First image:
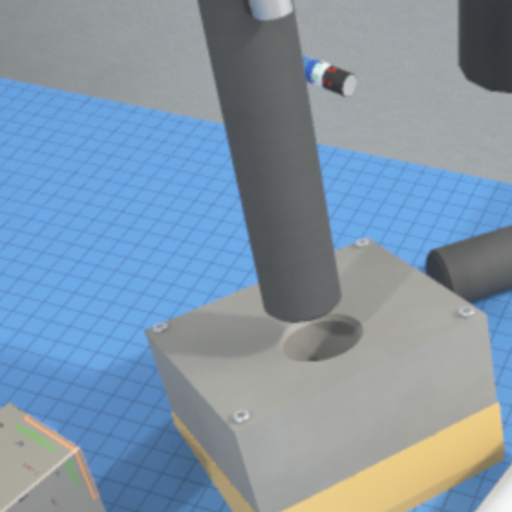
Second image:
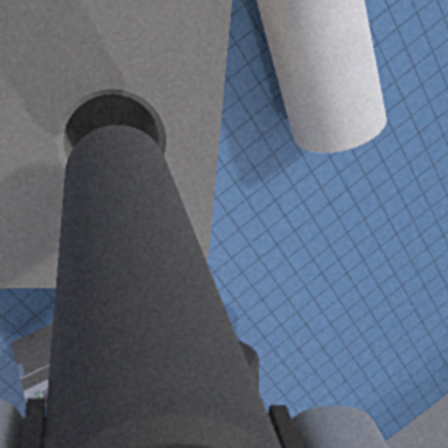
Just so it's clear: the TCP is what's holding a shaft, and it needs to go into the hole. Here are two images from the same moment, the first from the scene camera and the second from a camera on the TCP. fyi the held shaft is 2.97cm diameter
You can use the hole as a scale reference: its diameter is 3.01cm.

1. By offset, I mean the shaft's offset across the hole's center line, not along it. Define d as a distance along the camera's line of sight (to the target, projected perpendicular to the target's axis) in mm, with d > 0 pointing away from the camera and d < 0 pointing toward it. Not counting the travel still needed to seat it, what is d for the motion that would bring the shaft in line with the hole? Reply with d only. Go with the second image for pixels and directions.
-3.9
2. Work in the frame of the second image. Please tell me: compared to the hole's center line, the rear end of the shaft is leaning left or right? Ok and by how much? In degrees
Right, 1°
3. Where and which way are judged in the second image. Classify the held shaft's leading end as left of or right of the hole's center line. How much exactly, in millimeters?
Right, 0.2 mm
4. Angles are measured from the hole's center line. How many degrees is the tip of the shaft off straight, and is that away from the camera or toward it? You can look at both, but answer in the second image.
3°, away from the camera
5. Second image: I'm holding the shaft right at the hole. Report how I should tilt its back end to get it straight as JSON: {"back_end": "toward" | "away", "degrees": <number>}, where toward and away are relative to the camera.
{"back_end": "away", "degrees": 3}
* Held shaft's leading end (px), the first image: (303, 305)
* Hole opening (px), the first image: (319, 337)
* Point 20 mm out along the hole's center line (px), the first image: (309, 292)
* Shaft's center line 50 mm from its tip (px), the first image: (279, 179)
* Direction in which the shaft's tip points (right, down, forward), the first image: [0.10, 0.80, 0.59]
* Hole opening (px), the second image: (111, 143)
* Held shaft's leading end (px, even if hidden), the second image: (116, 173)
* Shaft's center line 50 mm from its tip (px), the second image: (126, 245)
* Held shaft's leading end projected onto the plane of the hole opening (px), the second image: (113, 154)
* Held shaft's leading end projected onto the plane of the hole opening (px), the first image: (312, 341)
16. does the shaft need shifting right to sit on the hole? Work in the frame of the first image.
yes
